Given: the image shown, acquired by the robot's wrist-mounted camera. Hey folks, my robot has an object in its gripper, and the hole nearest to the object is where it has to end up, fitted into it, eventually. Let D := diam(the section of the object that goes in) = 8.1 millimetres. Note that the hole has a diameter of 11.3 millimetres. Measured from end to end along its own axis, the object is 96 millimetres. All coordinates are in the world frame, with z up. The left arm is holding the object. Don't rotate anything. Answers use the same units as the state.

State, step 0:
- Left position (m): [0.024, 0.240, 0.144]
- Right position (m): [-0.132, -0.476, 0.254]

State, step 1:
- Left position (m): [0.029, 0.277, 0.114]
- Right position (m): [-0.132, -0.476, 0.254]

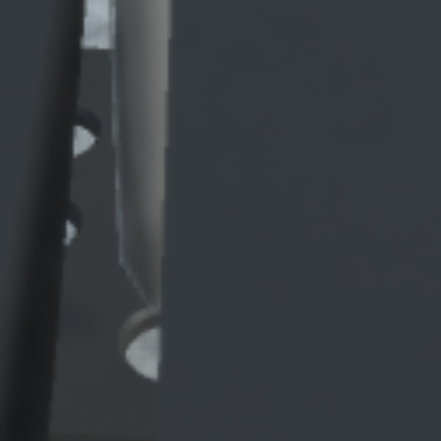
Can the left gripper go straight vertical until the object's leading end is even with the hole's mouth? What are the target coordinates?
[0.029, 0.277, 0.109]

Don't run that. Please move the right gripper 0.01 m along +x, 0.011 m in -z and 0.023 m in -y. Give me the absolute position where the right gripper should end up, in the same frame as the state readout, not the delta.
[-0.122, -0.499, 0.243]
